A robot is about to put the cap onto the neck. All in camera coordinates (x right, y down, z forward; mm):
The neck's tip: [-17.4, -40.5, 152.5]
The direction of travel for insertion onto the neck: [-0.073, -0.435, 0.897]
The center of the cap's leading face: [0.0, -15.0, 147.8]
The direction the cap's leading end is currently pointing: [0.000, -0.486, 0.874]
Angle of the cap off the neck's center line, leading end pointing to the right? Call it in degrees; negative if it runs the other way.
4
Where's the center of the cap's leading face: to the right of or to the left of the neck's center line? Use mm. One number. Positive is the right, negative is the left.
16.3
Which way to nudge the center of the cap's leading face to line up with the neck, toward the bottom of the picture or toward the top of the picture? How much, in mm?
Up, 20.9 mm
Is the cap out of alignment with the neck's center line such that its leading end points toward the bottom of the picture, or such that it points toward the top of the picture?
Up
